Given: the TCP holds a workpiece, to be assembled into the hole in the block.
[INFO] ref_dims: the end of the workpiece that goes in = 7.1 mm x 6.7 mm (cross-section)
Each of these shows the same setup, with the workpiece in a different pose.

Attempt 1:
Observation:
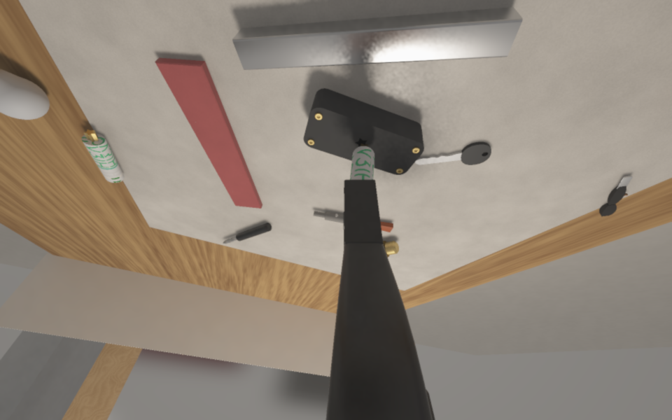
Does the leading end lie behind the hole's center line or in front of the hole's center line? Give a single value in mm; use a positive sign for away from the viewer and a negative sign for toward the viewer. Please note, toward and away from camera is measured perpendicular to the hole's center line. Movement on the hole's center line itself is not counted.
1.3
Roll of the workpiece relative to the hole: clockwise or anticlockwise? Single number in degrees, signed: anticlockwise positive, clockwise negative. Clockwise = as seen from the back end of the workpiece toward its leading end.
18.9
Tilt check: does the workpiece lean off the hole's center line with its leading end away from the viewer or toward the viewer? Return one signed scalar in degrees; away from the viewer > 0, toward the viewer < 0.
0.0
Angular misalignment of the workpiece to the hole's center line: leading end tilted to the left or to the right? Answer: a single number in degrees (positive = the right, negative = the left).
0.0
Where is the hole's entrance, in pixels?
[361, 143]

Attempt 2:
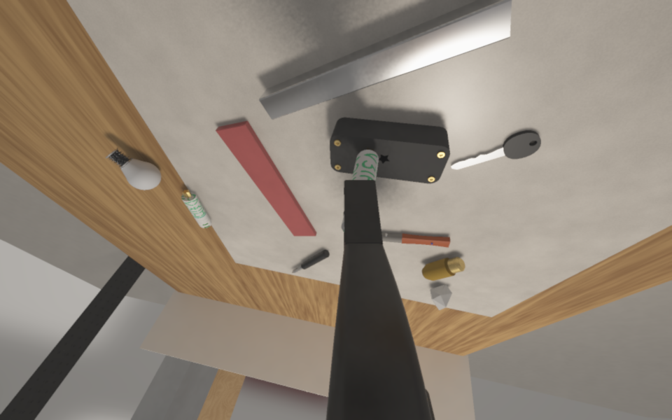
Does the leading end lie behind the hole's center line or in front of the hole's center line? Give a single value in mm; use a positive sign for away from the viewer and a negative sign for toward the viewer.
-4.4
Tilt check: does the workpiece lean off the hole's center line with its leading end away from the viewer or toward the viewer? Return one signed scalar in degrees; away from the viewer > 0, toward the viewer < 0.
-0.2
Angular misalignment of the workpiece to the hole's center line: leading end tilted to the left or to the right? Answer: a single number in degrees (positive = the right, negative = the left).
-0.3
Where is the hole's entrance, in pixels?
[383, 158]

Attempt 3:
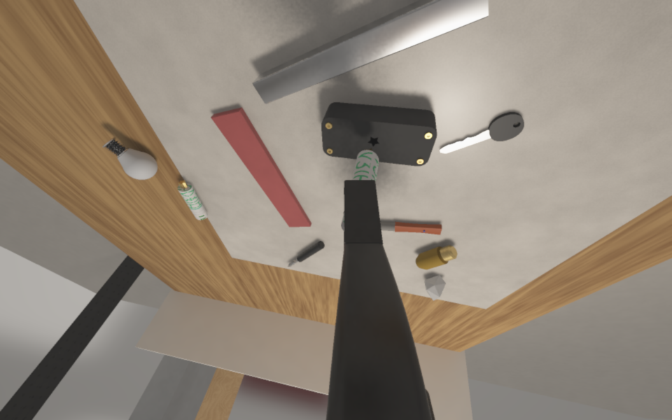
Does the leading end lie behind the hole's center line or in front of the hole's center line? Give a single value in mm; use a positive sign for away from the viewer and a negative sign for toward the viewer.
0.0
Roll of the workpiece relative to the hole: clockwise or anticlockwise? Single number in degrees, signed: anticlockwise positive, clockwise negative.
17.1
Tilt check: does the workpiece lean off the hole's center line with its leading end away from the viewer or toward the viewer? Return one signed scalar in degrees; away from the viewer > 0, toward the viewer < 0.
-0.7
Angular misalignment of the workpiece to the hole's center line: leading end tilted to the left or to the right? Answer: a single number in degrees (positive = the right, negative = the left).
0.7
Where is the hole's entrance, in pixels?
[373, 141]

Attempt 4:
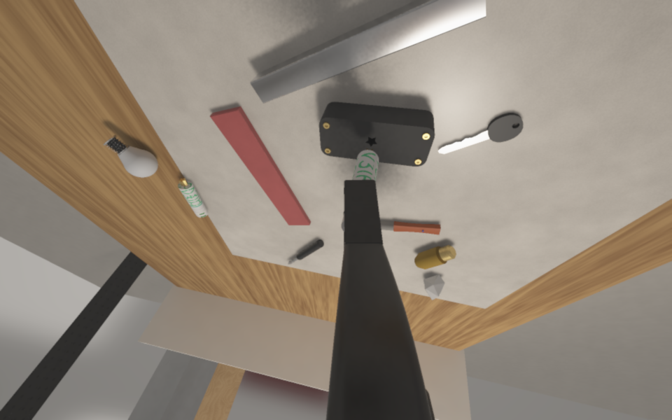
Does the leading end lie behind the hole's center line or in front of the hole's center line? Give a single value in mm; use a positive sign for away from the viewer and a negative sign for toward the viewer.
0.0
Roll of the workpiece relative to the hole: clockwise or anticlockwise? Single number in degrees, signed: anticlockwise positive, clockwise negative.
0.0
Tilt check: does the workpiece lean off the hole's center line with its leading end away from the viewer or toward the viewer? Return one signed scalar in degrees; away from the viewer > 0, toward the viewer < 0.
0.0
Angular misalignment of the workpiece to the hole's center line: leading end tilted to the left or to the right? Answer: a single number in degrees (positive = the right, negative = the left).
0.0
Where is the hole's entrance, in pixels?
[371, 141]

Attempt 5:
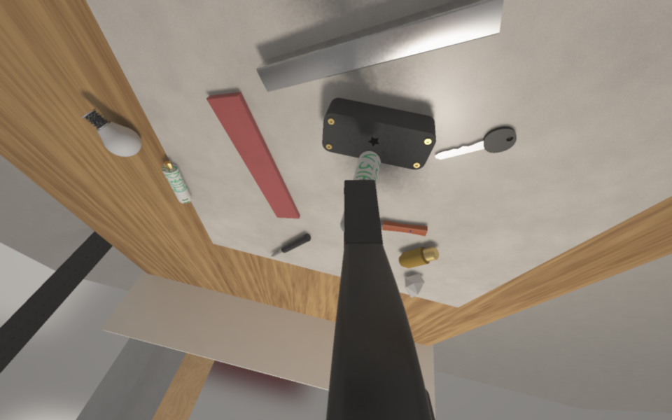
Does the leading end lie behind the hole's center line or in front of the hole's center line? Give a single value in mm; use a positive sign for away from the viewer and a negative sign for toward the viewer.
-0.1
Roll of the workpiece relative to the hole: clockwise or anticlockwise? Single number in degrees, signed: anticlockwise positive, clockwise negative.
12.0
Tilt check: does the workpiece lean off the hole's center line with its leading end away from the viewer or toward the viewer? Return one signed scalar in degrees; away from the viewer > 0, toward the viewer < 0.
1.1
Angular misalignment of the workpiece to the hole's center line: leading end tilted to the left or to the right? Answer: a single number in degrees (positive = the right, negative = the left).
1.9
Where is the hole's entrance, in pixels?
[374, 141]

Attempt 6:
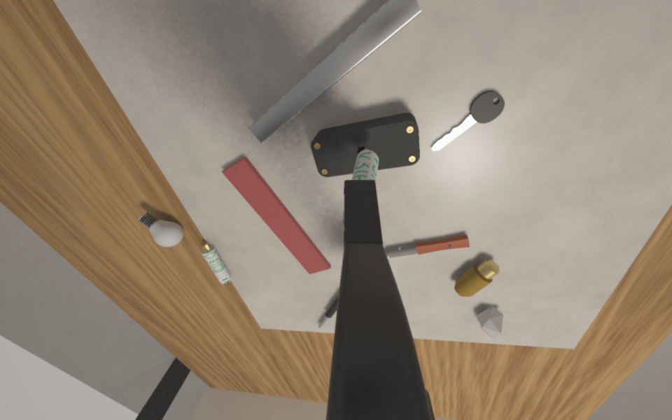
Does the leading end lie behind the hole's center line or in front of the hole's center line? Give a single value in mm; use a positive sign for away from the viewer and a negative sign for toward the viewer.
-5.5
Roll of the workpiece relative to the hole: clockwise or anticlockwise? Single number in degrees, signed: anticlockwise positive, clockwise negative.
5.7
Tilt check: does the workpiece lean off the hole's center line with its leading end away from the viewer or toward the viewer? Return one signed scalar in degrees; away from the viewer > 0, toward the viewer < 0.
-15.8
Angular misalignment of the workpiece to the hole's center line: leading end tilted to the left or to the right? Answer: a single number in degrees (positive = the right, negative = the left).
1.1
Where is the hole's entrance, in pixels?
[361, 150]

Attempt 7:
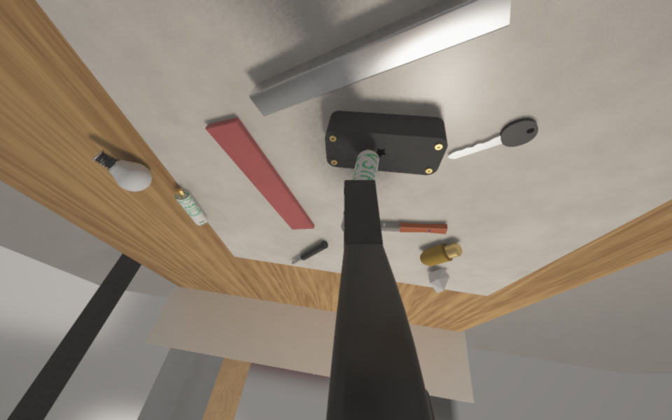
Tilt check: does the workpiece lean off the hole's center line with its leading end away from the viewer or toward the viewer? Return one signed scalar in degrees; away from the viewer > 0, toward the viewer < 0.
4.0
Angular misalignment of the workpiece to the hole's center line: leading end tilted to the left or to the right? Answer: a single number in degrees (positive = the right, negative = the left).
3.0
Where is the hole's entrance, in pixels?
[380, 152]

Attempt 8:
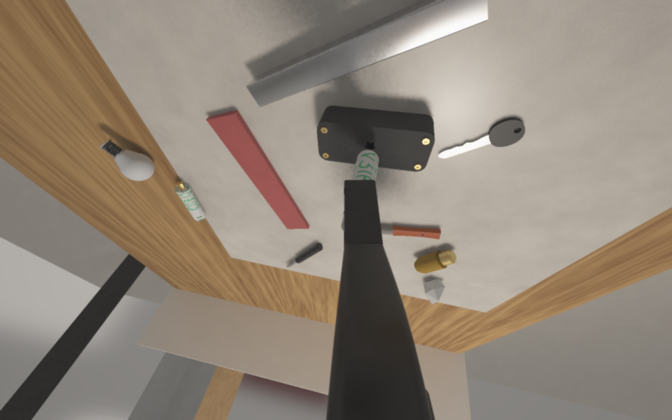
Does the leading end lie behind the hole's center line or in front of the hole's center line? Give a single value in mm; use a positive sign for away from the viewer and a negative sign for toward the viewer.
0.0
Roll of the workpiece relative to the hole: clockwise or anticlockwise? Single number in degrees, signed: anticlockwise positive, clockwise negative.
0.0
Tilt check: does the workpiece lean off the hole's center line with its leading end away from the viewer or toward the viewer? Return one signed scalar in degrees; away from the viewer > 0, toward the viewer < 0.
-0.1
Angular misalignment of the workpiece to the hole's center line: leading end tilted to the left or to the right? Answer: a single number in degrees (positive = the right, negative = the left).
0.0
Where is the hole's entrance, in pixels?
[370, 146]
